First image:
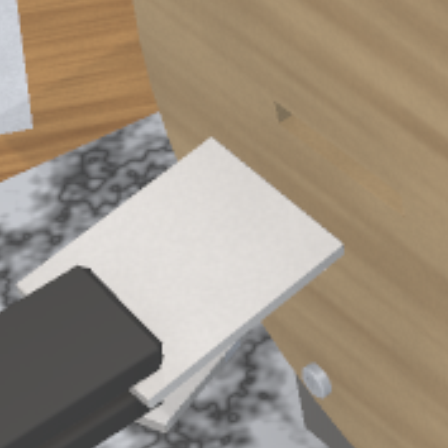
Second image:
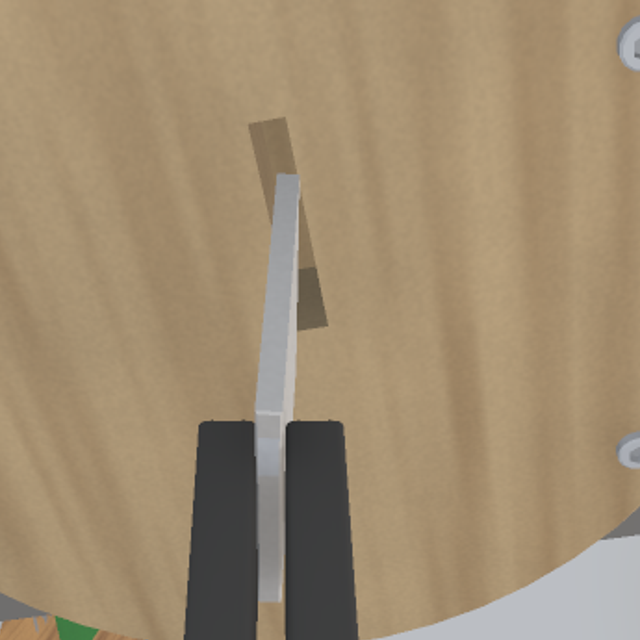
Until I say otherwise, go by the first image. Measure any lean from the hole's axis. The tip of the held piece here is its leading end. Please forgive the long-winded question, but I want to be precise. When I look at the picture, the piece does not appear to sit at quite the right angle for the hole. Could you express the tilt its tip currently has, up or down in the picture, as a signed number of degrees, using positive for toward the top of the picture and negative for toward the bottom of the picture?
+6°
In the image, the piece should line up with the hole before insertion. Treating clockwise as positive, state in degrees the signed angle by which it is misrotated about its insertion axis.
+11°
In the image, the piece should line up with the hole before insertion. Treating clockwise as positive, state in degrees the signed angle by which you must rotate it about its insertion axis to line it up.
-11°
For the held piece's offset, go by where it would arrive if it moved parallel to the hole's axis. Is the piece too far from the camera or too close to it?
Too far from the camera, by 0.7 mm.
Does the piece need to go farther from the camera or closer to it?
Closer to the camera, by 0.7 mm.
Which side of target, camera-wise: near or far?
Far.
